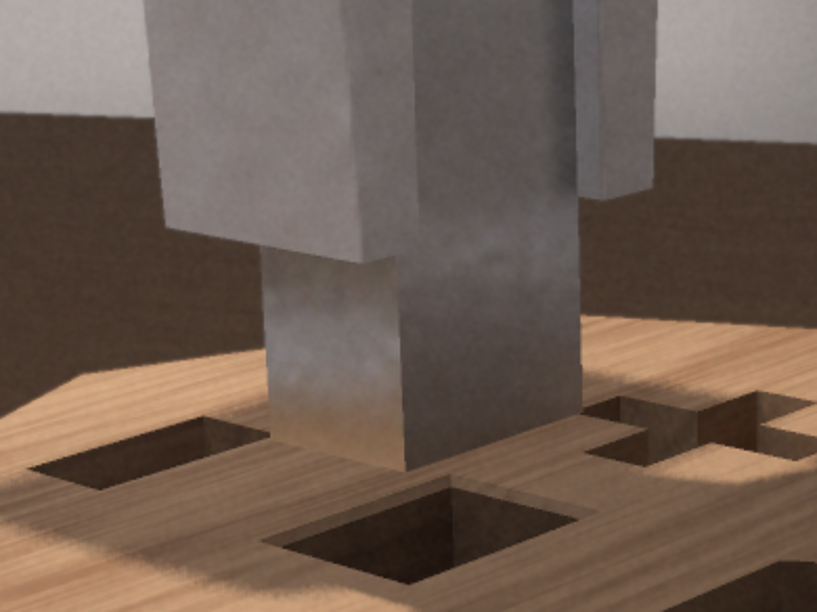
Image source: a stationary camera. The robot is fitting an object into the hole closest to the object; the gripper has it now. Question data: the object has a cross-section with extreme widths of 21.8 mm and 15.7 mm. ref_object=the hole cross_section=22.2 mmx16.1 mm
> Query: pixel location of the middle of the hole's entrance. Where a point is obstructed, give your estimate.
[431, 526]

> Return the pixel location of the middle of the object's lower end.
[428, 425]

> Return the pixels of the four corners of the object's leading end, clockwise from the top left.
[270, 439], [448, 384], [583, 412], [405, 472]

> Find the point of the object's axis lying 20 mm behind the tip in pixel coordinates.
[418, 192]

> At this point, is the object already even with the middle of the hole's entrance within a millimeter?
No

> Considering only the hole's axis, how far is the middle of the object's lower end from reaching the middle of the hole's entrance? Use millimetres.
8.9 mm

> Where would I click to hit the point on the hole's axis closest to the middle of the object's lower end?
[427, 426]

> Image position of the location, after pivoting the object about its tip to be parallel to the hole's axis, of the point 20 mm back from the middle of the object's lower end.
[420, 192]

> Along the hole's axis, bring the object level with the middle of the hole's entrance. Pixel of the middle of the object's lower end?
[431, 525]

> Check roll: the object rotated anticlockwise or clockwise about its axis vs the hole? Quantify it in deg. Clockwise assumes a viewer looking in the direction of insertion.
0°
